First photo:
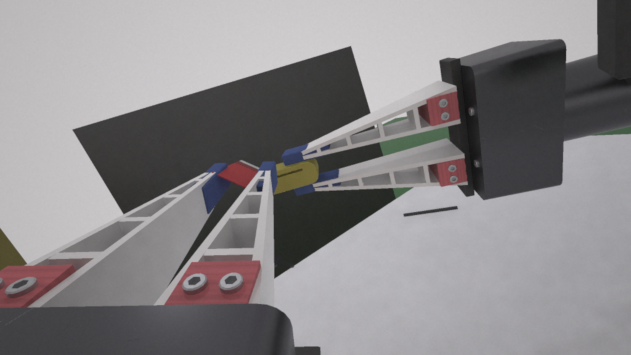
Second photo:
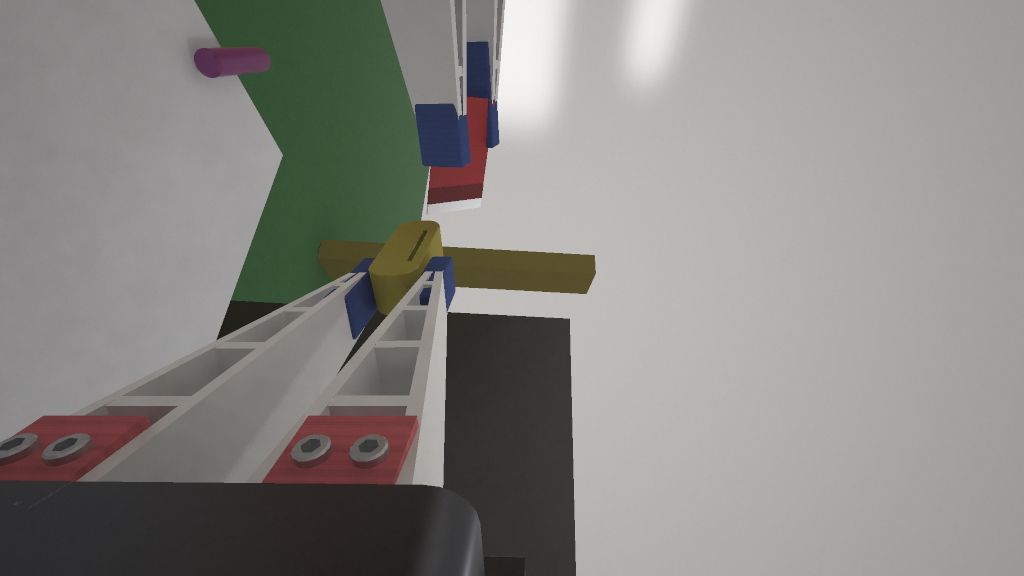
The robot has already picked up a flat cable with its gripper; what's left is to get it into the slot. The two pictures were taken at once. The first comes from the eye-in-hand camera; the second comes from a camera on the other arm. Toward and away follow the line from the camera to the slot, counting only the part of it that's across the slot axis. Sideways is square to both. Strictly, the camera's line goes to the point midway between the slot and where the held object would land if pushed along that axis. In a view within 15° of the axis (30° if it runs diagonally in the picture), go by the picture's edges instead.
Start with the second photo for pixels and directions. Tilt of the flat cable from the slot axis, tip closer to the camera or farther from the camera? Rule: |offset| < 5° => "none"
none

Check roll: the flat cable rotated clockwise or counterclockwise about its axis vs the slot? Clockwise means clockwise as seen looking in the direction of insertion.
clockwise

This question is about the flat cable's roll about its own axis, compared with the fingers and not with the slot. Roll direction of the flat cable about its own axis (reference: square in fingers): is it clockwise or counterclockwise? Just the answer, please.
clockwise

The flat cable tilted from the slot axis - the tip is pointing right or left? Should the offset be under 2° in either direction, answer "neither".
left

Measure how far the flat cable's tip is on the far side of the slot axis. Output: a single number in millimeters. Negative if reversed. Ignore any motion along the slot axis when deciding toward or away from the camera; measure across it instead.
+9.4

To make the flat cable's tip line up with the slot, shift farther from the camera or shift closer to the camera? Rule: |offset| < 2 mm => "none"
closer
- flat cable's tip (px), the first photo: [259, 168]
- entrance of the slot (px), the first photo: [284, 175]
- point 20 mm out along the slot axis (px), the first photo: [280, 186]
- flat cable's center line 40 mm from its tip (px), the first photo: [235, 181]
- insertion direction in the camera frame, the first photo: [0.02, -0.39, 0.92]
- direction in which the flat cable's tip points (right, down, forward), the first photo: [0.14, -0.22, 0.97]
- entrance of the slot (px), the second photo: [418, 244]
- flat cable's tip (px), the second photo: [454, 210]
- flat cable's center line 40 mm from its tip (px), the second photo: [466, 101]
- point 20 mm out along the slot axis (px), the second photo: [409, 192]
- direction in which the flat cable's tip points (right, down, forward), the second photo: [-0.16, 0.88, 0.44]
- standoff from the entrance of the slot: 8.3 mm
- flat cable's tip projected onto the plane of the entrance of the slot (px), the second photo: [457, 230]
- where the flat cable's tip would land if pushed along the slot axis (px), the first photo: [261, 164]

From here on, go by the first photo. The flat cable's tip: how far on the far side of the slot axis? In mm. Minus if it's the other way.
-0.7
